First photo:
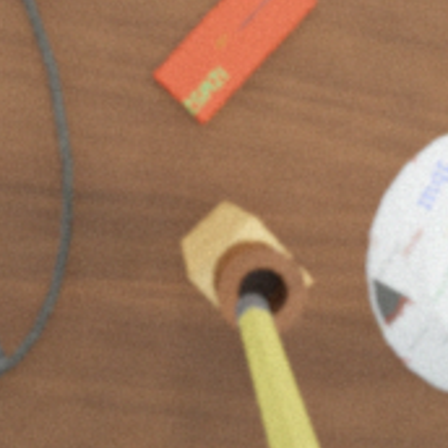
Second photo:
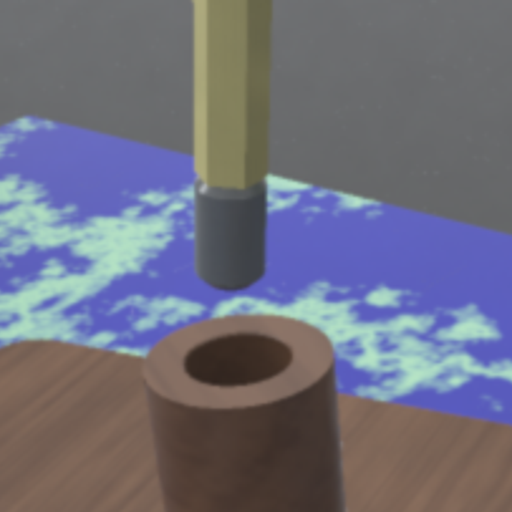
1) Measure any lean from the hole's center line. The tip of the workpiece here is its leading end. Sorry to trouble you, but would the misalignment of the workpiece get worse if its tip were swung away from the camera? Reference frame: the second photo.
Yes

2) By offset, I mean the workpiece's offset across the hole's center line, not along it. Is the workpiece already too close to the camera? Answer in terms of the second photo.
Yes

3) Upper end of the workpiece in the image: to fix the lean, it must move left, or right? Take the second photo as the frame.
left
